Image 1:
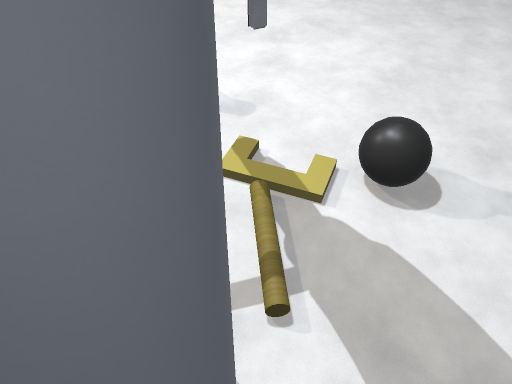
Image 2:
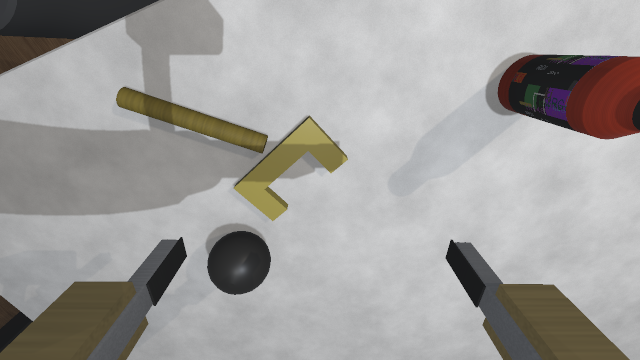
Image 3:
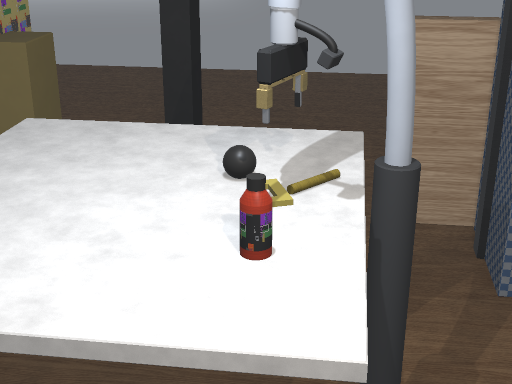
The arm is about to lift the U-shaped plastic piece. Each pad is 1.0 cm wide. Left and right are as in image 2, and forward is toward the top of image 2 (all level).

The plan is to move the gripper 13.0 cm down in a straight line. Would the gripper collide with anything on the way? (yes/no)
no
